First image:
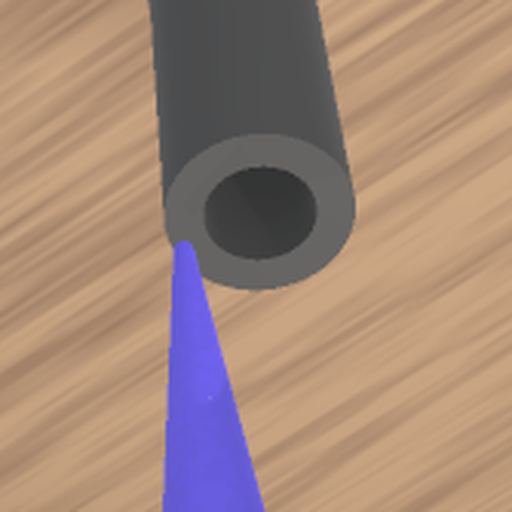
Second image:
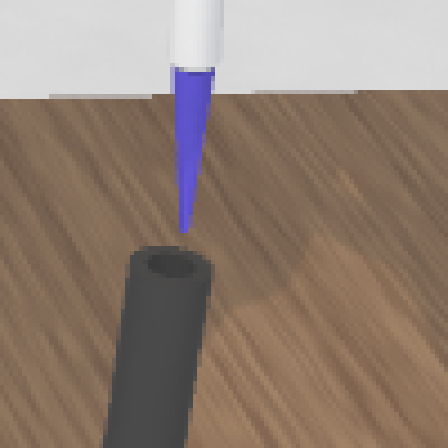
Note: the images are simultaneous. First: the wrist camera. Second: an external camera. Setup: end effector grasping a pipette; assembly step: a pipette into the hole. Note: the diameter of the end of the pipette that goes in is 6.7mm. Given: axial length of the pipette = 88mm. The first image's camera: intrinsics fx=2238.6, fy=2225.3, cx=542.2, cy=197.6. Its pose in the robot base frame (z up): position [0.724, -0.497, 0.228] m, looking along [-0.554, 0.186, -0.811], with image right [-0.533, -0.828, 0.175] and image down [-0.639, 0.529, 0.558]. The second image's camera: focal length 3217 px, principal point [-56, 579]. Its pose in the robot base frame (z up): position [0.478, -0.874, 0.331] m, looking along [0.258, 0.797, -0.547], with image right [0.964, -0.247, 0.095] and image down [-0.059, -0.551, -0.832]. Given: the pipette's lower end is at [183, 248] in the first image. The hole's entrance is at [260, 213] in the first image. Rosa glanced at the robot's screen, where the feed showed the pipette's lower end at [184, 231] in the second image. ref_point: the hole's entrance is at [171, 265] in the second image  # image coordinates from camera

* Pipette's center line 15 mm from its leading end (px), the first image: [200, 399]
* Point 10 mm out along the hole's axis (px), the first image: [271, 298]
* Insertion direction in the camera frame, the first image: [-0.17, -0.56, 0.81]
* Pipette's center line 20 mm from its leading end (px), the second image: [191, 115]
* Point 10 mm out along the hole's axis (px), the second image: [179, 209]
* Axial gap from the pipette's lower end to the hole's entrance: 3.6 mm
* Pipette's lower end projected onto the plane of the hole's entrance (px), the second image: [181, 251]
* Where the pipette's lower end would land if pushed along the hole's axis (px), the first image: [181, 219]
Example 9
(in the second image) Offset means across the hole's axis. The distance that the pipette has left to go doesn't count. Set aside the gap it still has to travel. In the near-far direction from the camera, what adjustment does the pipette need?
Move it nearer the camera.
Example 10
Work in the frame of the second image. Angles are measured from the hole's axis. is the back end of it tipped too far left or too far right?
left
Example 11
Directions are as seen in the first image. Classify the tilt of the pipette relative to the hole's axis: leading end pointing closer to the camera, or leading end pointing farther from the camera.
Closer
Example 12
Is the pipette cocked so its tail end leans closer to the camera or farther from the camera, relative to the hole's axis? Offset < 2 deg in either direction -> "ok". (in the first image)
Farther
